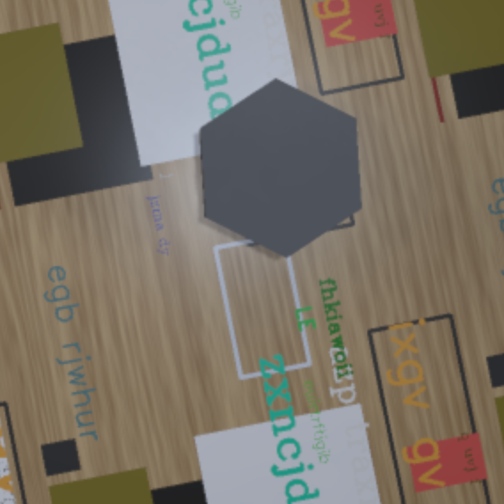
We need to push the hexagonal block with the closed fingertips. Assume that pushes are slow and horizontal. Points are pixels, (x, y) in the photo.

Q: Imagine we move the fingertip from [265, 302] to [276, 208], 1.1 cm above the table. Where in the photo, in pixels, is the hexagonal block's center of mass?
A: [278, 169]

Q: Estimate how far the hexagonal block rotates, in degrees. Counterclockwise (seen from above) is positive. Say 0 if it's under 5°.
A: 0
